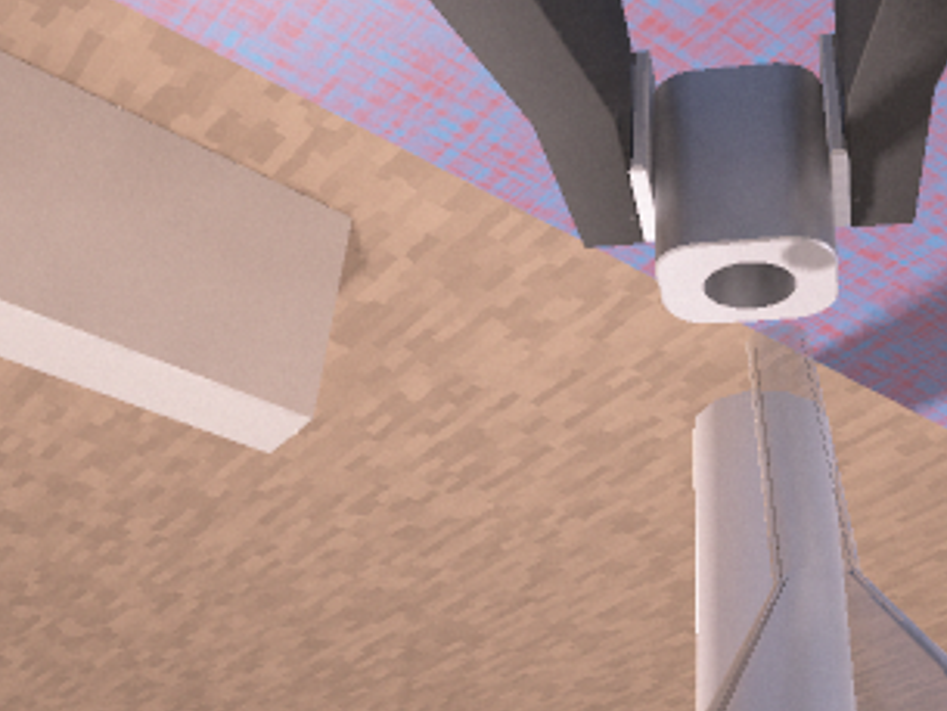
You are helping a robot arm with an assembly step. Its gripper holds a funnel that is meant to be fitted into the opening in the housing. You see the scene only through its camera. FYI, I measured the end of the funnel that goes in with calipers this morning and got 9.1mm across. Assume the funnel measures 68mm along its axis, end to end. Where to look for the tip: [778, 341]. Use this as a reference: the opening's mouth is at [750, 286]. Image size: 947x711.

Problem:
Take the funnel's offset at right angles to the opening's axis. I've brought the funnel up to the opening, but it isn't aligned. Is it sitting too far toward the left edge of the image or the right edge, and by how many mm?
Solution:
The right edge, 3 mm
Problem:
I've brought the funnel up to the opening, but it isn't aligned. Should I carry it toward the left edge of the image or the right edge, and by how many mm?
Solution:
The left edge, 3 mm
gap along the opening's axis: 0.009 m
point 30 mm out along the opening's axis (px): [761, 525]
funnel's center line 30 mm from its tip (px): [818, 587]
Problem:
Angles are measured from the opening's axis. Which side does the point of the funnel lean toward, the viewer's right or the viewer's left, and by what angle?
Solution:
The viewer's left, 5°
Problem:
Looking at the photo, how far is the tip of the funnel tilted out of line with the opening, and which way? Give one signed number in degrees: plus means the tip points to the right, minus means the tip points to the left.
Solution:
-5°
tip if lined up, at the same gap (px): [753, 349]
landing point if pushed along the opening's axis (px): [774, 277]
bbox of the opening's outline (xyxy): [703, 261, 796, 308]
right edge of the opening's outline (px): [796, 283]
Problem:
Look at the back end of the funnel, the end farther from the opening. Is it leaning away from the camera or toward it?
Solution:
Toward it
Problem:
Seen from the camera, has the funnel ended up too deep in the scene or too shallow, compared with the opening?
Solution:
Too shallow
